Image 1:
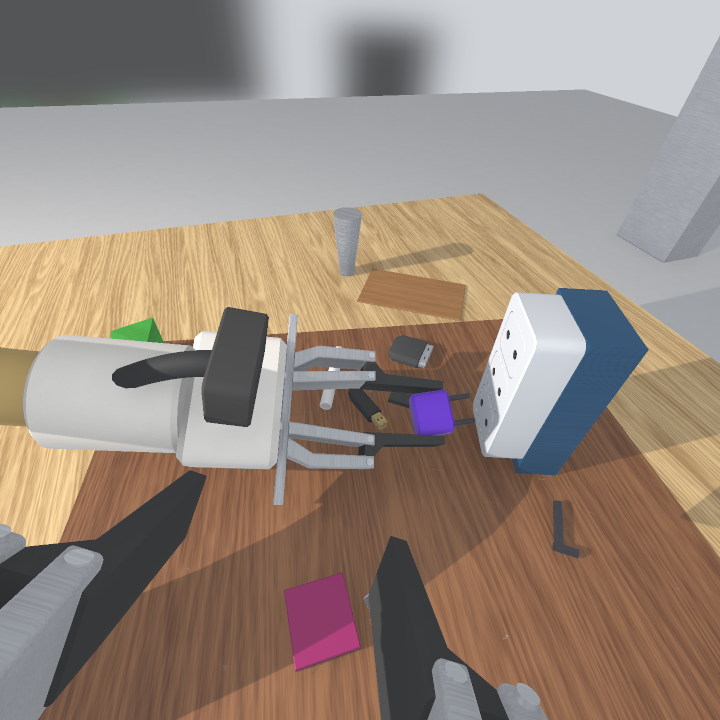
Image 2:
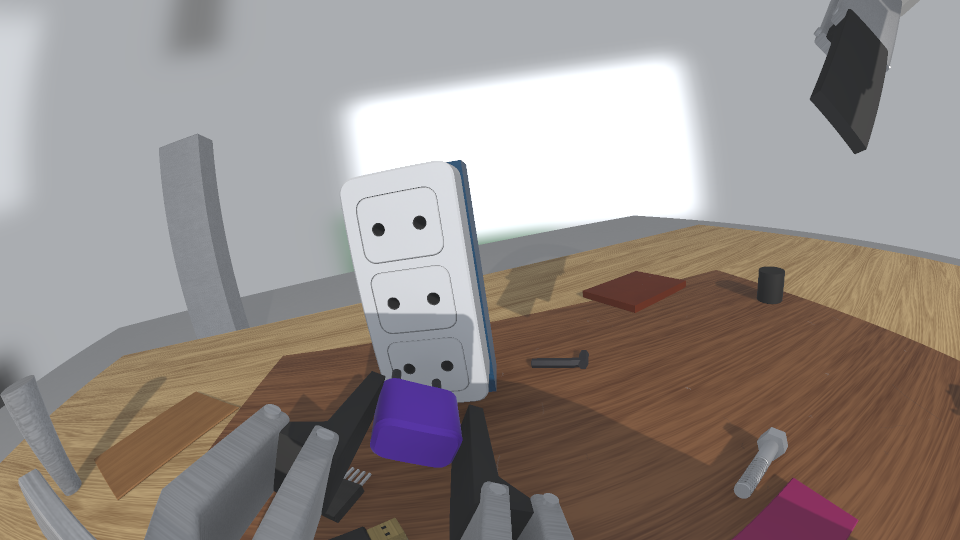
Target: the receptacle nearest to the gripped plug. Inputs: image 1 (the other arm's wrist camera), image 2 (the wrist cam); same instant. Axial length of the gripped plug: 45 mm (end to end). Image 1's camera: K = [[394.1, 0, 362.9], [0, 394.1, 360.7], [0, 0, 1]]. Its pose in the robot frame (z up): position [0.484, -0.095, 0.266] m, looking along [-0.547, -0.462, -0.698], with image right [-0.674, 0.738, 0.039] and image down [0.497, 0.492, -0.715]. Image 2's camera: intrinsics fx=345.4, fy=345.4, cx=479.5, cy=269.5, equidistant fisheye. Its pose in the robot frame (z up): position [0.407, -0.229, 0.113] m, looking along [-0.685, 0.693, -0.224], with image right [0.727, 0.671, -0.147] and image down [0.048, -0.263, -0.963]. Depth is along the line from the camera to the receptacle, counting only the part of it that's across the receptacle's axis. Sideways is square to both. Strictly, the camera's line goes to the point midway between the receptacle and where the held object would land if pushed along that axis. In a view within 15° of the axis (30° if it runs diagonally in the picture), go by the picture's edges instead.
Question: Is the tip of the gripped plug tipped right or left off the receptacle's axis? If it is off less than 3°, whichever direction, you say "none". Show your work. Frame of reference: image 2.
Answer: Tip at x=416, y=377
30 mm back along its center line: x=416, y=420
If it were straight, that would be at x=400, y=415
The difference has a component of 15.9 px right
At about 2.57 px/mm, that's 15.9 / 2.57 = 6.2 mm
Its rear end leans asin(6.2 / 30) = 12° that way, so its tip points left
Answer: left
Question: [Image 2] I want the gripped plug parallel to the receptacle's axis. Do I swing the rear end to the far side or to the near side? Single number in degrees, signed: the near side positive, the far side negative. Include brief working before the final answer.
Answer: Tip at x=416, y=377
30 mm back along its center line: x=416, y=420
If it were straight, that would be at x=400, y=415
The difference has a component of 0.1 px to the far side
At about 1.87 px/mm, that's 0.1 / 1.87 = 0.1 mm
Its rear end leans asin(0.1 / 30) = 0° that way
Answer: 0
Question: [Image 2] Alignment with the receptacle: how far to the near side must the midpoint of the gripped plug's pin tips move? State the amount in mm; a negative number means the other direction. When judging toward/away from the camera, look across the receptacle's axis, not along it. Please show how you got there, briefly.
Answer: Image 2: tip at x=416, y=377, receptacle at x=428, y=367
Image 1: tip at x=471, y=407, receptacle at x=483, y=412
Let g be the gap along the axis, d the offset away from image 2's camera, and s the offset to the right in image 2
s ≈ -3.3 mm
In image 2 it looks 6.1 mm out along the axis: 0.53 g + 0.85 d + 0.02 s = 6.1
In image 1 it looks 8.8 mm out along the axis: 0.96 g + 0.29 d - 0.04 s = 8.8
Solving: g = 8.4 mm, d = 2.0 mm
Answer: 2.0
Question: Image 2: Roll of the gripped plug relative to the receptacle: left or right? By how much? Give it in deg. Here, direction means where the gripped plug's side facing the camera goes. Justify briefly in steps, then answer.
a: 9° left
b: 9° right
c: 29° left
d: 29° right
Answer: Across its tip, its midline runs from x=392, y=370 to x=440, y=382
Matched to the receptacle, that would run from x=392, y=380 to x=441, y=372
So it's rolled about 29° right
Answer: d
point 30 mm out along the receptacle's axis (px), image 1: x=443, y=410
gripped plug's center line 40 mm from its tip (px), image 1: x=419, y=415
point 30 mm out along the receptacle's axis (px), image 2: x=414, y=403
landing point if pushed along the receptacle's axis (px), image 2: x=420, y=368
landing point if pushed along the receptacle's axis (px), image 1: x=482, y=408
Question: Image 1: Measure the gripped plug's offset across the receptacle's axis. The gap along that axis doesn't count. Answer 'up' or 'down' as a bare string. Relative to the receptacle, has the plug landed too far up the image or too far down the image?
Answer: up
